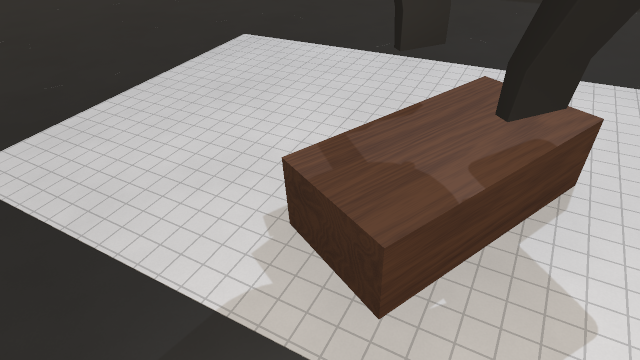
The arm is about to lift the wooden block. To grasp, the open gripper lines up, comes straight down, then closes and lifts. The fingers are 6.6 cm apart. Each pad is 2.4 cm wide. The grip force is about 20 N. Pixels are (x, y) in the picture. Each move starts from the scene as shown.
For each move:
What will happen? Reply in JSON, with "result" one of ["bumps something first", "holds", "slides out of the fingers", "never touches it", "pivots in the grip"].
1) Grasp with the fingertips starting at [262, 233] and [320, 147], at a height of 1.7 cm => {"result": "slides out of the fingers"}
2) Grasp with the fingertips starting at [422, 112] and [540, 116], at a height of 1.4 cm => {"result": "slides out of the fingers"}
